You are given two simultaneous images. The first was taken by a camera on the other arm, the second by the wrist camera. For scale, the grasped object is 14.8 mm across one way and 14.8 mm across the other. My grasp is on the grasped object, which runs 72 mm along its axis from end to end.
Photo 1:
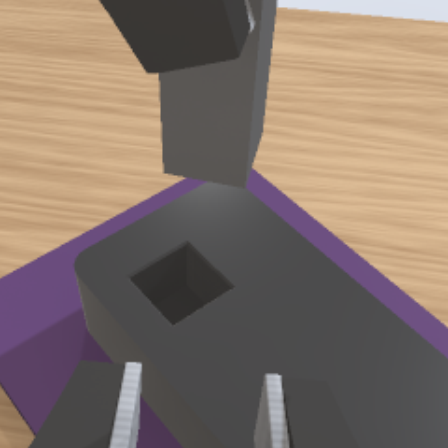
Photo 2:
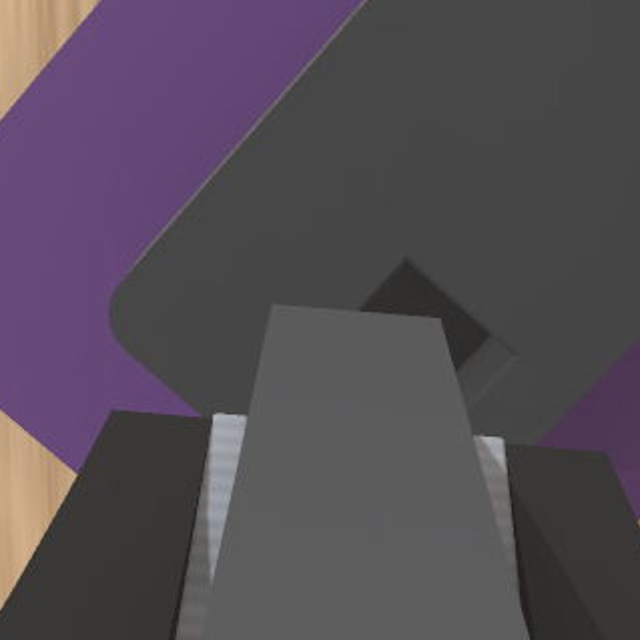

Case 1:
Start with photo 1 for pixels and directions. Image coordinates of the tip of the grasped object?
(214, 155)
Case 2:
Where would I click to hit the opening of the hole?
(180, 281)
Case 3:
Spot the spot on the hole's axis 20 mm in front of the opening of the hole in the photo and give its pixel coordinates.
(178, 216)
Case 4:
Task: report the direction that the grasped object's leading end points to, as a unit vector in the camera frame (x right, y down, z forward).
[0.02, 0.59, 0.81]
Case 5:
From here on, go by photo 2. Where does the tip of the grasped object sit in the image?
(348, 390)
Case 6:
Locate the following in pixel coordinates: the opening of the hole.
(412, 361)
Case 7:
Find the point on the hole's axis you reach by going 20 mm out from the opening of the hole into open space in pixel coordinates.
(419, 415)
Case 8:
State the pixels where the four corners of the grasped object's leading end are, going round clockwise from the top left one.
(277, 308), (433, 321), (418, 471), (265, 458)
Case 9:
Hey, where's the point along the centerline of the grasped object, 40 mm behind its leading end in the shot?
(351, 569)
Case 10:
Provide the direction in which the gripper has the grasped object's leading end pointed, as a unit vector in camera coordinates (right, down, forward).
[0.03, -0.20, 0.98]
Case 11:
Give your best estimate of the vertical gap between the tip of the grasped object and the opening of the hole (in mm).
30 mm
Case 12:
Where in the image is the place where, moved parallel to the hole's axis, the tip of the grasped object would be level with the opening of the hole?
(351, 313)
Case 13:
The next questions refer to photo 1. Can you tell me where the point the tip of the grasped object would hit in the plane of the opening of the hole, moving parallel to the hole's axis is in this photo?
(210, 261)
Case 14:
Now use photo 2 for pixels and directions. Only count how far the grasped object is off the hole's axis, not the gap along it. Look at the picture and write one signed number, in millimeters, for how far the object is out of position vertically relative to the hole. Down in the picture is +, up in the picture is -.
-5 mm
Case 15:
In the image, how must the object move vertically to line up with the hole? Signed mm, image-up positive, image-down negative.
-5 mm
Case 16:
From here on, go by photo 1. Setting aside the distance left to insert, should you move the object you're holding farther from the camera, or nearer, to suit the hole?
Nearer
